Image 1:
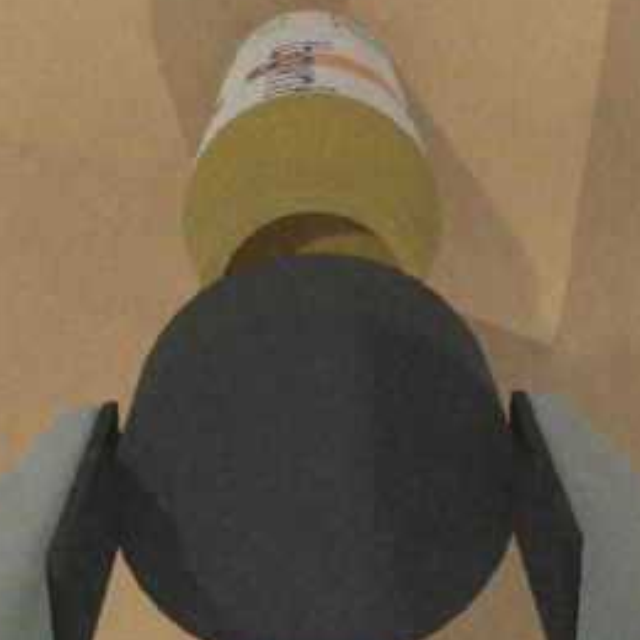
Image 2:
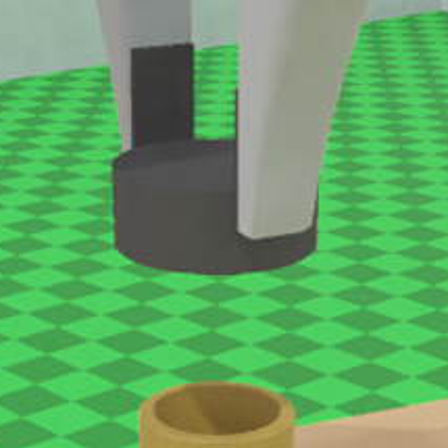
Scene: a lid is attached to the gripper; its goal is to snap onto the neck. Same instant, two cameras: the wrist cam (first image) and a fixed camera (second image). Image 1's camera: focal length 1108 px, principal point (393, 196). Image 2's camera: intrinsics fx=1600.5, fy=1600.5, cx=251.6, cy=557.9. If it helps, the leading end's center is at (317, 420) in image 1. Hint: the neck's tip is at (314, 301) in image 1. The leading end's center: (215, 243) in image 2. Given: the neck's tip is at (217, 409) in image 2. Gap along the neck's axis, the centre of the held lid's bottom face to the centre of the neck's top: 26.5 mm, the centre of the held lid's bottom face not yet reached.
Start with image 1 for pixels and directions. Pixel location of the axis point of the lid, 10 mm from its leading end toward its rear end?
(318, 484)
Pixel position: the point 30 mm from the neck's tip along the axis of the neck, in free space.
(315, 443)
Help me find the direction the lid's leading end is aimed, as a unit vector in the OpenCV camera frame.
[-0.07, -0.29, 0.95]
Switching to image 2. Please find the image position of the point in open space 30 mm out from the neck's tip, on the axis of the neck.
(217, 221)
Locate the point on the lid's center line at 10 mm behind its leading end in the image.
(215, 177)
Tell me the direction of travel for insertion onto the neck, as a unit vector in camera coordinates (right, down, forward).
[-0.01, 0.88, 0.47]
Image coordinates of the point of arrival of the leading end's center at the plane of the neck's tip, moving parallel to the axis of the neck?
(215, 409)
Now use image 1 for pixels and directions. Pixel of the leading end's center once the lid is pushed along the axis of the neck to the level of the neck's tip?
(315, 299)
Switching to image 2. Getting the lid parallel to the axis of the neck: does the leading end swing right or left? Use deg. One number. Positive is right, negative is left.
-0.1
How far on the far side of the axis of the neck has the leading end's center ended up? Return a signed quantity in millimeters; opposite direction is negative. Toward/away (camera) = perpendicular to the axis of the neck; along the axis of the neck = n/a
0.0
